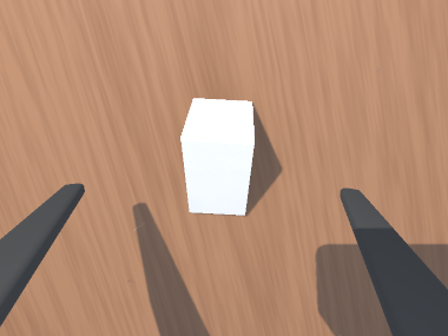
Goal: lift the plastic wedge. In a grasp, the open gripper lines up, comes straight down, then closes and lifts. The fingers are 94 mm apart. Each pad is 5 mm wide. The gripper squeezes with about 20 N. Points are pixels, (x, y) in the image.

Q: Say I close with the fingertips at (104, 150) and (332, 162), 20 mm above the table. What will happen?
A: It's held firmly, and lifts cleanly.
